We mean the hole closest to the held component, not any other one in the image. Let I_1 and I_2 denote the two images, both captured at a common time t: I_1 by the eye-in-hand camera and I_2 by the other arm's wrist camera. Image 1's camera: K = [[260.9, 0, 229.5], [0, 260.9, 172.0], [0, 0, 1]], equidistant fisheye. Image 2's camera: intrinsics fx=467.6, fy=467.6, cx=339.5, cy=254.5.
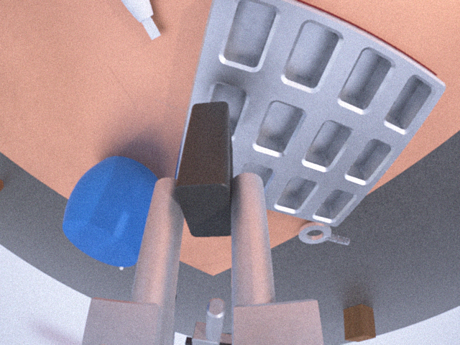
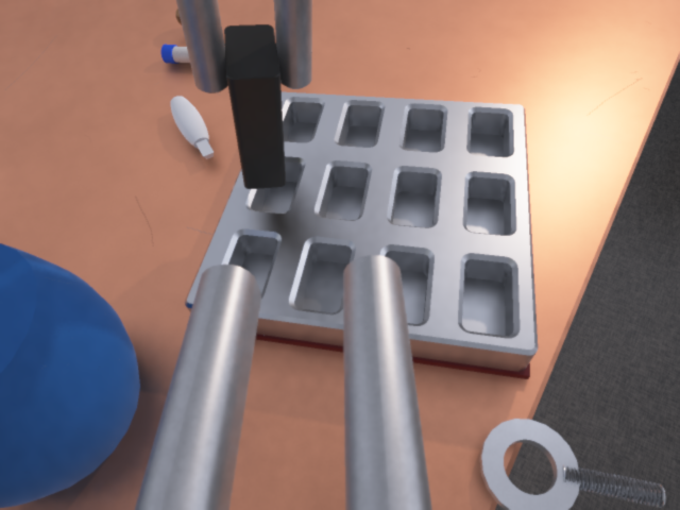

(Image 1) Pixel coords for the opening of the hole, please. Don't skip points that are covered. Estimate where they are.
(223, 113)
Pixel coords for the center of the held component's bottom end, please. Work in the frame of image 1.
(213, 128)
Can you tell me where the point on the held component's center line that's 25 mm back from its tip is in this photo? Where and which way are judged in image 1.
(211, 158)
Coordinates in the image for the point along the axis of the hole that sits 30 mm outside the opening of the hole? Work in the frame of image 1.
(215, 142)
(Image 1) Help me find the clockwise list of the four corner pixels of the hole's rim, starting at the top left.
(214, 83), (248, 93), (232, 140), (202, 131)
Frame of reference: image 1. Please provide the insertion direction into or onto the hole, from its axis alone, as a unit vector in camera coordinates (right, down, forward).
[0.13, -0.67, 0.73]
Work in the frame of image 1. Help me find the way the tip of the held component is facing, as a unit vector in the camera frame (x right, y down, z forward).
[0.00, -0.70, 0.72]
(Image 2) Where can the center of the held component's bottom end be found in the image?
(263, 162)
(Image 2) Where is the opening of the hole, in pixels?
(276, 183)
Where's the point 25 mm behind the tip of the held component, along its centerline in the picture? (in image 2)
(258, 120)
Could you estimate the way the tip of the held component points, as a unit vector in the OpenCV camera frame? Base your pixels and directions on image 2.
[-0.06, 0.56, 0.83]
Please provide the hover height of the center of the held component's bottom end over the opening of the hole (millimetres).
16.0
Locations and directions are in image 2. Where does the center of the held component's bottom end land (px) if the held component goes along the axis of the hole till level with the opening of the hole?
(269, 185)
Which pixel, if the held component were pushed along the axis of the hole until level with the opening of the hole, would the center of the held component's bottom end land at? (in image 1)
(218, 114)
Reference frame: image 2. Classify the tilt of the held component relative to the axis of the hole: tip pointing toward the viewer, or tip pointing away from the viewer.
away
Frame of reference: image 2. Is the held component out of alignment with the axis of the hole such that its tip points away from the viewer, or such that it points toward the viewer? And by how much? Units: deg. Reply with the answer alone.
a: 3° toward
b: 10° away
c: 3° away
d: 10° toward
c
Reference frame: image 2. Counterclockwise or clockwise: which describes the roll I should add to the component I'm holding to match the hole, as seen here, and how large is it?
Clockwise, 20°.
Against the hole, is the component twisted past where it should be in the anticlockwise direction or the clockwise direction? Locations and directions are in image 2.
anticlockwise
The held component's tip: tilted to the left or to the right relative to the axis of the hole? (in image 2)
left
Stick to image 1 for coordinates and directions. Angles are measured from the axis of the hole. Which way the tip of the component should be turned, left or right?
It should be turned to the right.
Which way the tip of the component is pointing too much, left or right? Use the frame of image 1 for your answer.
It points too much to the left.
